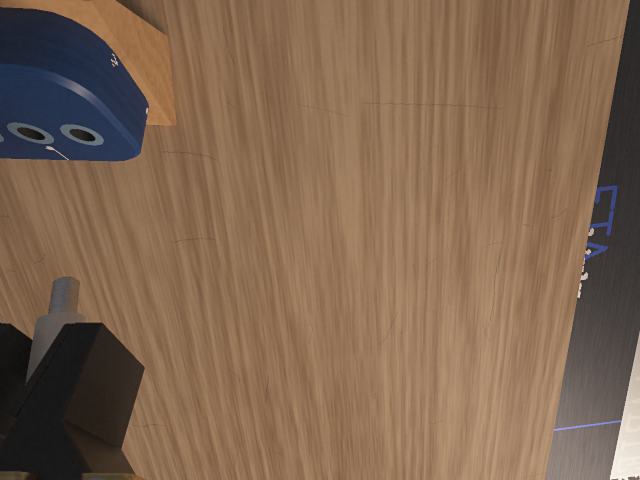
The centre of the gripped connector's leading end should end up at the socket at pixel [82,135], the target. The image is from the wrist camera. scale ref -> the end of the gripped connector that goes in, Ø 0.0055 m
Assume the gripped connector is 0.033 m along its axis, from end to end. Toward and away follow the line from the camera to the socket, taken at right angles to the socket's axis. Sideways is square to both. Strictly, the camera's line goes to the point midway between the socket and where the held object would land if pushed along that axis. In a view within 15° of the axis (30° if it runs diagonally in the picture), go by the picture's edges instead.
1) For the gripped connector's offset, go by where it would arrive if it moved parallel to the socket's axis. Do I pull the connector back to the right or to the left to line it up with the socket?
left
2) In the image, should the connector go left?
Yes
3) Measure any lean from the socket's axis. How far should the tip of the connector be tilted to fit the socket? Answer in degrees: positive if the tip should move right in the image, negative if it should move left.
+3.9°
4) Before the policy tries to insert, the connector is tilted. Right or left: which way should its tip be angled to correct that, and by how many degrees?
Right, 3.9 degrees
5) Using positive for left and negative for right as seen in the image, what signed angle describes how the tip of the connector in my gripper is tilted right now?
3.9°
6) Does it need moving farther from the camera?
No.
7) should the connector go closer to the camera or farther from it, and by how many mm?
closer to the camera, 5 mm
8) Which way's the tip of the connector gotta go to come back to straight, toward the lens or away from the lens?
Toward
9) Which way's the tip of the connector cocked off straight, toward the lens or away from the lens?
Away
